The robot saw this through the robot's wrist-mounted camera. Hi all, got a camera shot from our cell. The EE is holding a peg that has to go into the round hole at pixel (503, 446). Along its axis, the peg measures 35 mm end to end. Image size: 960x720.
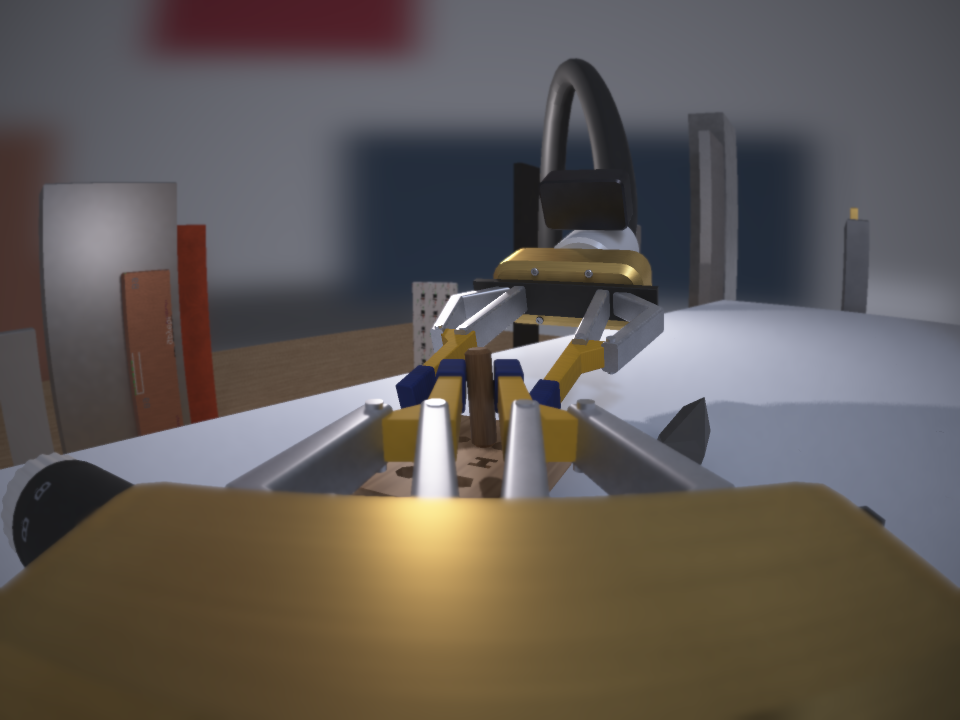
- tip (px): (484, 444)
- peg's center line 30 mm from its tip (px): (478, 362)
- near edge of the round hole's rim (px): (503, 450)
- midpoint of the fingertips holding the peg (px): (480, 378)
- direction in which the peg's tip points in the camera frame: [0.07, 0.98, 0.18]
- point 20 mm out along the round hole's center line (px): (504, 396)
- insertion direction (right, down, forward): [0.00, 0.98, 0.19]
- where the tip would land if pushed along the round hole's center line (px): (484, 463)
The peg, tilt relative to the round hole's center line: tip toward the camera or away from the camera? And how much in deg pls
0°
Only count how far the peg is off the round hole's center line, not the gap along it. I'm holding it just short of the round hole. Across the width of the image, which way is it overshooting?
To the left.
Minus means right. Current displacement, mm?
7.0 mm
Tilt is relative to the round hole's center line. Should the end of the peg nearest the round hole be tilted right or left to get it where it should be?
left
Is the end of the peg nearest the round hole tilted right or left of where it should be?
right
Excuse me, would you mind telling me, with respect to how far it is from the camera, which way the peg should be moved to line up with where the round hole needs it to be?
Farther from the camera
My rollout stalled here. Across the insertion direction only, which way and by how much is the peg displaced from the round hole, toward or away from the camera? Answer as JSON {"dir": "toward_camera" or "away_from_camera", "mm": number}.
{"dir": "toward_camera", "mm": 18.2}
